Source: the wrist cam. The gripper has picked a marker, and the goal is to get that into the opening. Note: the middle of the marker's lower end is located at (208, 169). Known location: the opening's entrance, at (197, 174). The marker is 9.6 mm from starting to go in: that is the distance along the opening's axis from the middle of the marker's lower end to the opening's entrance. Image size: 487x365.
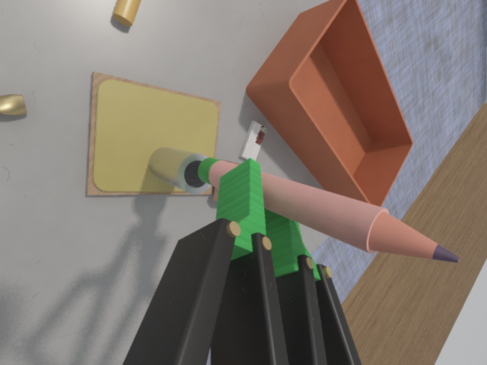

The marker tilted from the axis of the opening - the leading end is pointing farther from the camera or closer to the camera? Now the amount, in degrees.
closer, 6°
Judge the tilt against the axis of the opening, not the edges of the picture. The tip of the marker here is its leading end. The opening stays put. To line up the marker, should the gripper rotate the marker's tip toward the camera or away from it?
Rotate the tip 6° away from the camera.
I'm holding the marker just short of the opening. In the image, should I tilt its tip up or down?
Down
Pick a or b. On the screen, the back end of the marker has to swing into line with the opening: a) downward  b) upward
b
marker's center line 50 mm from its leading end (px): (271, 192)
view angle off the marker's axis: 36°
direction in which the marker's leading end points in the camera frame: [-0.65, -0.23, 0.72]
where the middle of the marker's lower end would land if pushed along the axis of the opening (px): (200, 167)
